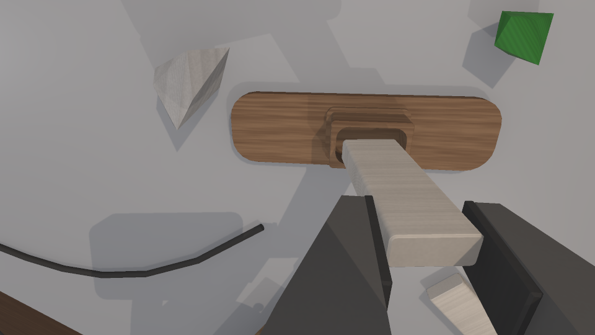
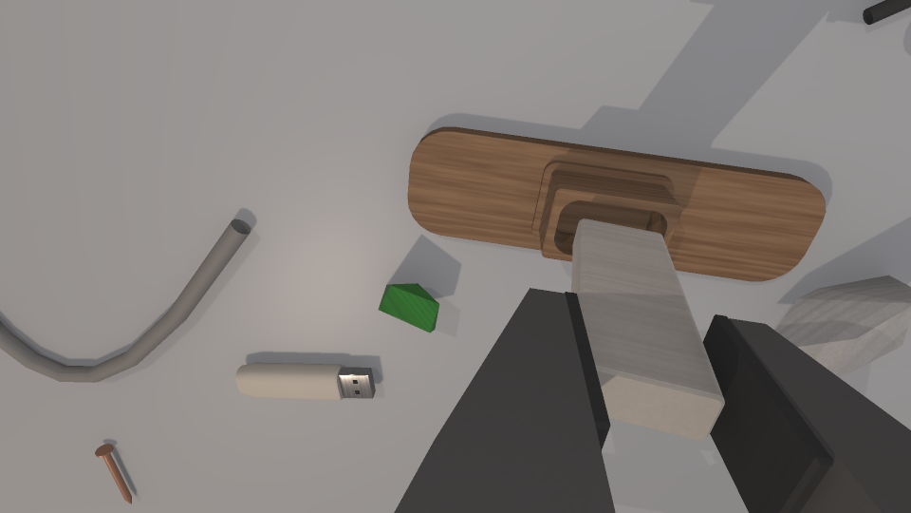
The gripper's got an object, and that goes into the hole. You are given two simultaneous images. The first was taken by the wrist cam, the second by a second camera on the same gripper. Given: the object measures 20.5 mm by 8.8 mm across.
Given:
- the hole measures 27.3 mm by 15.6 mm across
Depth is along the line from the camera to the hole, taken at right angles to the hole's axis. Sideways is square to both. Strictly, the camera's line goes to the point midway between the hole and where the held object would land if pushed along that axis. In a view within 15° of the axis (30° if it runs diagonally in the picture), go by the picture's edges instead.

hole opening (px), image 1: [370, 146]
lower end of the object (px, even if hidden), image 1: [368, 149]
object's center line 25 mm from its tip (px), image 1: [387, 178]
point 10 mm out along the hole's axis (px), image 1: [373, 155]
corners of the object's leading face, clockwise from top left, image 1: [344, 140], [395, 140], [392, 158], [342, 159]
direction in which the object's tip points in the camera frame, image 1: [-0.03, -0.43, 0.90]
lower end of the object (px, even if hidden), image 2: [616, 240]
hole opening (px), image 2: [609, 233]
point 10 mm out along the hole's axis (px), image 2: [616, 251]
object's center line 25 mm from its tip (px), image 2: [624, 288]
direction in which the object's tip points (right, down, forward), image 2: [0.23, -0.44, 0.87]
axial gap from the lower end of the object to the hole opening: 0.0038 m
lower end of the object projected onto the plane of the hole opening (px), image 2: [613, 234]
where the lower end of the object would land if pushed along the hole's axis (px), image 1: [367, 146]

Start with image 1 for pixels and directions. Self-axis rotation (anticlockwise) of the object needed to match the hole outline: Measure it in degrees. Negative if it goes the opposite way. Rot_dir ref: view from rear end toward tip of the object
0

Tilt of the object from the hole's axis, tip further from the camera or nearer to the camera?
nearer

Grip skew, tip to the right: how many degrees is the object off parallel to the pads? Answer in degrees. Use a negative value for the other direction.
-7

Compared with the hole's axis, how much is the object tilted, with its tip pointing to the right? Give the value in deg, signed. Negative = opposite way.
-6

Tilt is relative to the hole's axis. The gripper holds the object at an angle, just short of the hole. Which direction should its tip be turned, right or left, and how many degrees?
Right, 6 degrees

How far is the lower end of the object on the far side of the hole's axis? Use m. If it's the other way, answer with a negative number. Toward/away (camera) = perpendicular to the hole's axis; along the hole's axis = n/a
-0.0005

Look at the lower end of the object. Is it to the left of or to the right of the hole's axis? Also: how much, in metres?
0.0010 m left

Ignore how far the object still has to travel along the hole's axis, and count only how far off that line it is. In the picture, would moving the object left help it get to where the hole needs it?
No
